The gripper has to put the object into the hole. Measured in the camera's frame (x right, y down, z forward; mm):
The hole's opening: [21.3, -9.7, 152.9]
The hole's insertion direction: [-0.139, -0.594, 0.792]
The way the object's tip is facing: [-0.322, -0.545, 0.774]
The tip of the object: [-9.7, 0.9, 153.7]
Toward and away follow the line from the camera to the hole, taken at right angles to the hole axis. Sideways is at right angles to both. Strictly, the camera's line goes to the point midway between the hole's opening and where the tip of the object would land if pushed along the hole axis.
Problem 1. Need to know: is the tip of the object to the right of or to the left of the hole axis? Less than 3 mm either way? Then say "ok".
Left
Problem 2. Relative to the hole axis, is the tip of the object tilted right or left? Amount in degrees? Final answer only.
Left, 10.9°
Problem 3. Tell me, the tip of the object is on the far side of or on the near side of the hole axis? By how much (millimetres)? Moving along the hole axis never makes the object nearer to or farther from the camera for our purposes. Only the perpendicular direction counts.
Far side, 1 mm
